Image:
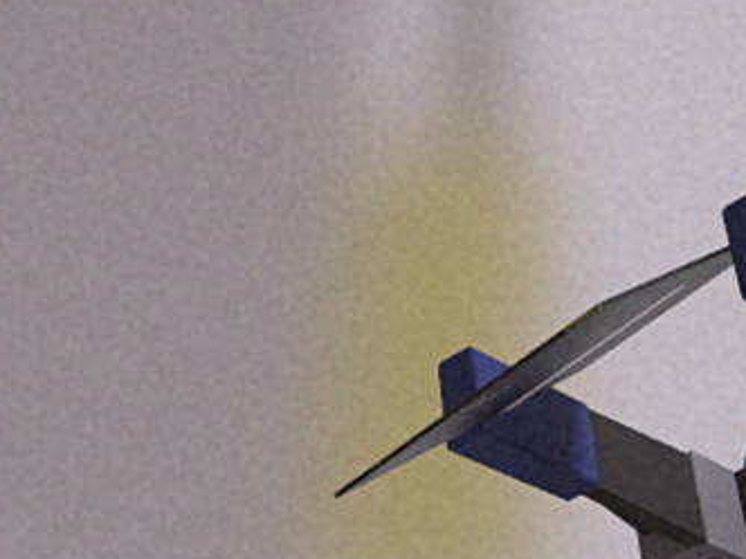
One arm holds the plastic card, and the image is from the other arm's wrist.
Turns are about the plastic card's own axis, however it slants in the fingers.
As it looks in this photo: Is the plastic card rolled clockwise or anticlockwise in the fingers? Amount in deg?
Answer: anticlockwise, 7°
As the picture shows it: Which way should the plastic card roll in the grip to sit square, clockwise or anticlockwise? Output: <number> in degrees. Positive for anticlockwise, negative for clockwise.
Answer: -7
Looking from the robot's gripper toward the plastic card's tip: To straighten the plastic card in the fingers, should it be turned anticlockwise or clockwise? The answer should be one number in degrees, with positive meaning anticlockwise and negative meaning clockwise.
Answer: 7
